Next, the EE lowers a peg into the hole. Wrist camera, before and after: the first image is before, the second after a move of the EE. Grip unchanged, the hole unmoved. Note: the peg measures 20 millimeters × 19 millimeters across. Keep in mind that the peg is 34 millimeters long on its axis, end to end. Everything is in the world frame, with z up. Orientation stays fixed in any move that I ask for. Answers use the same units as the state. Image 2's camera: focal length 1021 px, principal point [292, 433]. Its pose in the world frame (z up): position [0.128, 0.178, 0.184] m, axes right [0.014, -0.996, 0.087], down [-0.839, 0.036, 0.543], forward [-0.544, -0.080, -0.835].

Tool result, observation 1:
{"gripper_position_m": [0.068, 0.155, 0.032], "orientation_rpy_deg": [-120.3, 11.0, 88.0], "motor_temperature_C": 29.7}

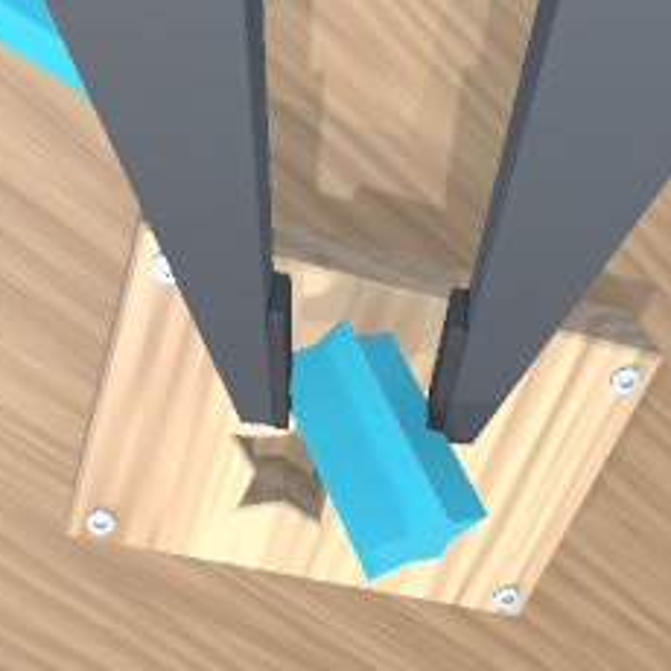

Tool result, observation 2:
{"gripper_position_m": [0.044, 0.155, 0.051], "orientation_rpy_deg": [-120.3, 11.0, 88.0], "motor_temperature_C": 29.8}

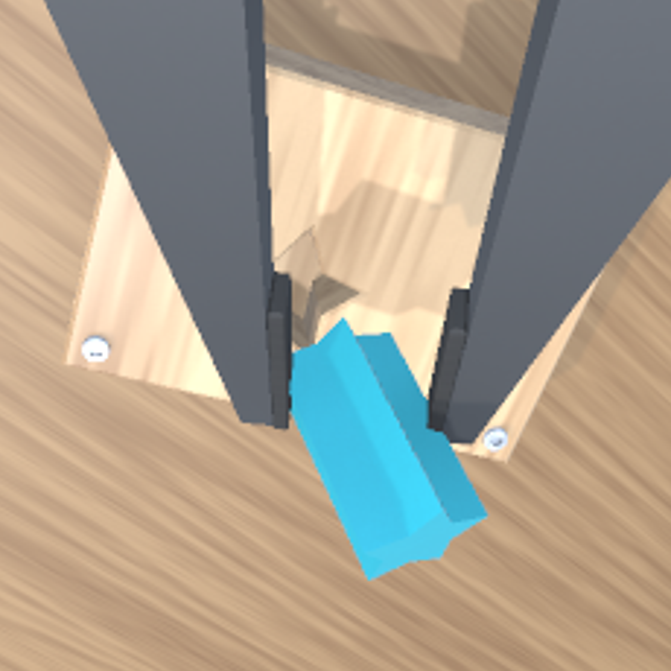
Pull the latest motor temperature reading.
29.8 C
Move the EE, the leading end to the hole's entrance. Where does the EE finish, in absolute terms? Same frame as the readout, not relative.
[0.042, 0.159, 0.024]
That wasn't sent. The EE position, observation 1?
[0.068, 0.155, 0.032]
